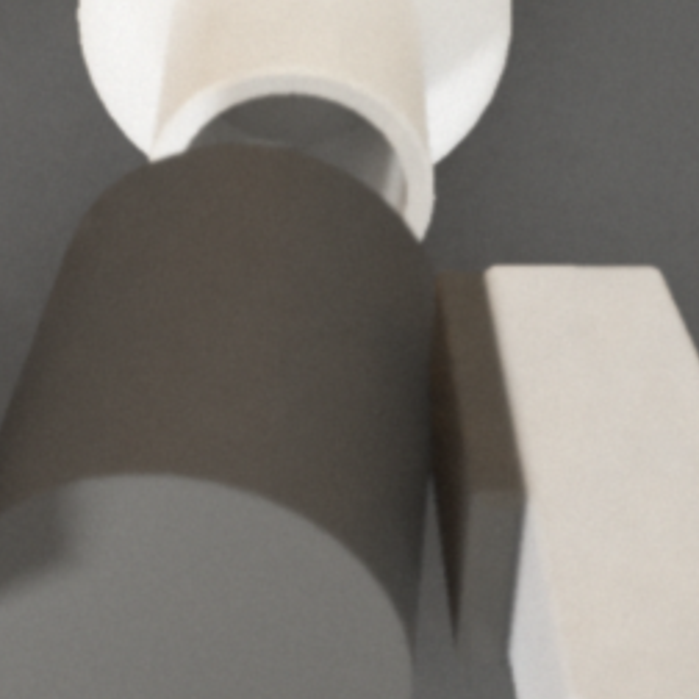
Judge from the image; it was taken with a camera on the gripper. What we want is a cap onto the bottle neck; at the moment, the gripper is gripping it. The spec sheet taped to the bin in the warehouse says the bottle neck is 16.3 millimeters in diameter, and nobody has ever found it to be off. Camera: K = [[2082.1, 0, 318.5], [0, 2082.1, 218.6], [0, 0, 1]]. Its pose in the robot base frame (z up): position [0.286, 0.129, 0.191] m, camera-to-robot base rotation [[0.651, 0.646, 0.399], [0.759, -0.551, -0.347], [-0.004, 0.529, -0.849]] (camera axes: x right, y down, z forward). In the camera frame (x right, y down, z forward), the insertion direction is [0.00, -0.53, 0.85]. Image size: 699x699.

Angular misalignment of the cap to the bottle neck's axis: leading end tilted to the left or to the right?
Right
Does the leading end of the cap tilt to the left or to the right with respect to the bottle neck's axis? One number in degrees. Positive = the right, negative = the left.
5
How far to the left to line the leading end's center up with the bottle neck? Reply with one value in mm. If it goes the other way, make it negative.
-1.9
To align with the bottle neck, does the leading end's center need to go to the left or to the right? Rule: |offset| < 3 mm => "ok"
ok
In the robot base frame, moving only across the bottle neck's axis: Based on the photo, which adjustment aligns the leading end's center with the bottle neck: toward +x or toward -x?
+x
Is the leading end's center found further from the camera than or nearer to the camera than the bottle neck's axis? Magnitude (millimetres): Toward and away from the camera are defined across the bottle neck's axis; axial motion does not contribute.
0.1 mm nearer
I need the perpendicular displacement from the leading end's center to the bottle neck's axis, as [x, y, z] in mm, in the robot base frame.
[1.3, 1.3, 0.0]
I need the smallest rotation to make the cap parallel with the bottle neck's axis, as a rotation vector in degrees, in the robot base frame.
[-4, 4, 0]
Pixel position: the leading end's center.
[250, 306]
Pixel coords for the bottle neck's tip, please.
[289, 196]
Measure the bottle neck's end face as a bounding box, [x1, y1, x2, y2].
[146, 68, 433, 314]
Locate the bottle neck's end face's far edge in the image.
[284, 314]
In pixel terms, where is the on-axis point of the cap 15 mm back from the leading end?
[209, 490]
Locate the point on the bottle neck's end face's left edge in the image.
[146, 189]
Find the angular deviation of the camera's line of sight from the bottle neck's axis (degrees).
31
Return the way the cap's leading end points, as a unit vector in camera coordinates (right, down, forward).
[0.10, -0.53, 0.84]
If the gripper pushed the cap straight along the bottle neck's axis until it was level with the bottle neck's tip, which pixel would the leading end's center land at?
[257, 193]
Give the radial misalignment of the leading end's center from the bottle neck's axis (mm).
1.9
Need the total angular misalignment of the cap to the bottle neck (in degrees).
5
